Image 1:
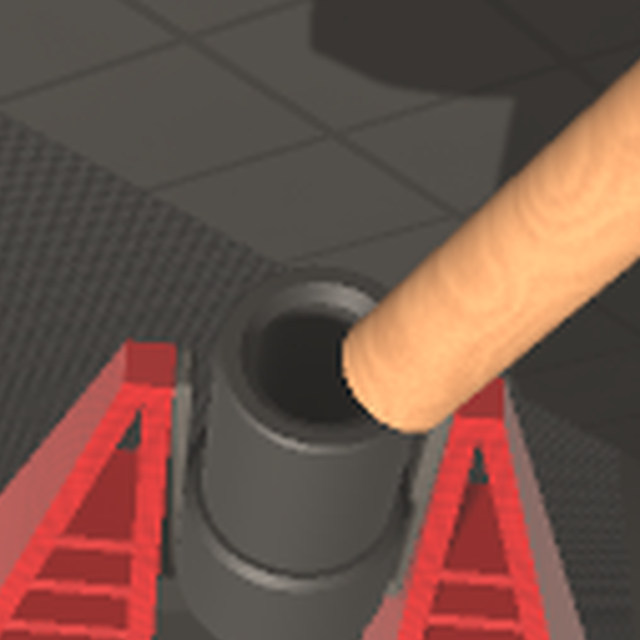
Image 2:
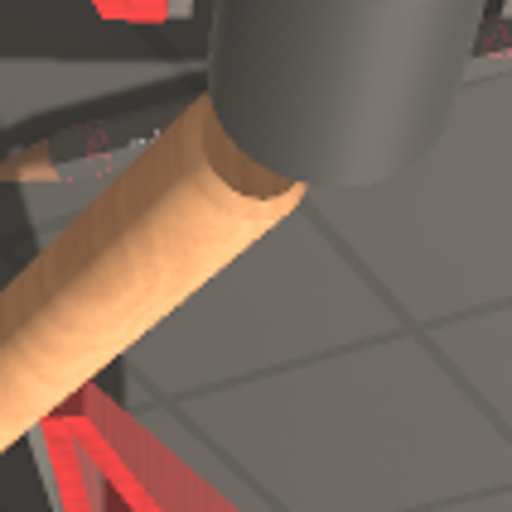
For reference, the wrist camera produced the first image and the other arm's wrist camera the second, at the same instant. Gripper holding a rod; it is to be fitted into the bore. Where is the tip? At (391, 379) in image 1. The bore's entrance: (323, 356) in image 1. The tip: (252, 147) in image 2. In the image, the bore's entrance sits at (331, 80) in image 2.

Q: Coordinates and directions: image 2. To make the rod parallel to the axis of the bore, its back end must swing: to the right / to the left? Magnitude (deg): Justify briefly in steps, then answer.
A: Tip at (252, 147)
30 mm back along its center line: (70, 312)
If it were straight, that would be at (221, 344)
The difference has a component of 153.2 px to the left
At about 12.75 px/mm, that's 153.2 / 12.75 = 12.0 mm
Its back end leans asin(12.0 / 30) = 24° that way, so its tip points to the right
Answer: 24 degrees right
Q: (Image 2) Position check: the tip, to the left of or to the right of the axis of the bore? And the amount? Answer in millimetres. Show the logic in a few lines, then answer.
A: Tip at (252, 147), bore at (331, 80)
Gap along the axis ≈ 3.2 mm
Pushed straight in, it lands at (256, 122)
Its miss has a component of 66.3 px to the left
Scale that way ≈ 15.11 px/mm
Offset = 66.3 / 15.11 = 4.4 mm
Answer: 4.4 mm left
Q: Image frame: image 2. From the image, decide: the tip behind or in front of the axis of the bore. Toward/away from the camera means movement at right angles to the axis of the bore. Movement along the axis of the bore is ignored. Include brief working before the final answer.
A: Image 2: tip at (252, 147), bore at (331, 80)
Image 1: tip at (391, 379), bore at (323, 356)
Let g be the gap along the axis, d the offset away from image 2's camera, and s the offset to the right in image 2
s ≈ -4.4 mm
In image 2 it looks 5.3 mm out along the axis: 0.54 g - 0.84 d - 0.02 s = 5.3
In image 1 it looks -0.7 mm out along the axis: 0.49 g + 0.83 d - 0.26 s = -0.7
Solving: g = 3.2 mm, d = -4.1 mm
Answer: In front
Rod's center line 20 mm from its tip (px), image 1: (534, 253)
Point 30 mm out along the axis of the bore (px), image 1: (366, 139)
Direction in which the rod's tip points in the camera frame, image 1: [-0.53, 0.33, 0.78]
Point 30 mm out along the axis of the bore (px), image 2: (288, 289)
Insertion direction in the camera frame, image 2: [0.00, -0.32, -0.95]
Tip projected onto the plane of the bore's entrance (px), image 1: (386, 398)
